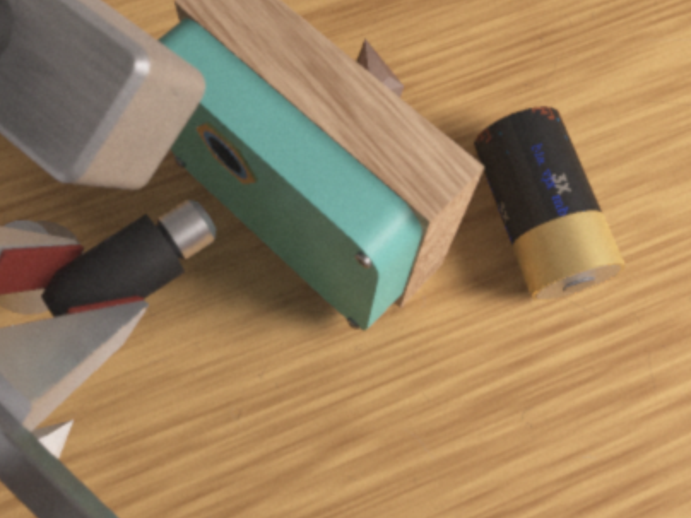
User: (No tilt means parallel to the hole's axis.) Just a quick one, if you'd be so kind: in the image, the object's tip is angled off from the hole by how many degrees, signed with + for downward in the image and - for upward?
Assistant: +9.2°

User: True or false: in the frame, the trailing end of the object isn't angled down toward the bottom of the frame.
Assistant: True

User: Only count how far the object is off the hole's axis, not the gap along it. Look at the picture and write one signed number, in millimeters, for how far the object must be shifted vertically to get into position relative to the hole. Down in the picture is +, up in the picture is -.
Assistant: -10 mm

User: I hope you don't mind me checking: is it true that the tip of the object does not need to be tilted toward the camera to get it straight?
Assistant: Yes

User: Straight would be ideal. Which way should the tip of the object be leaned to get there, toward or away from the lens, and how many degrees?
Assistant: Away from the lens, 3.6°

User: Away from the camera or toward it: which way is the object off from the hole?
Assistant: toward

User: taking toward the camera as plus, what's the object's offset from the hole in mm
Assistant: +3 mm
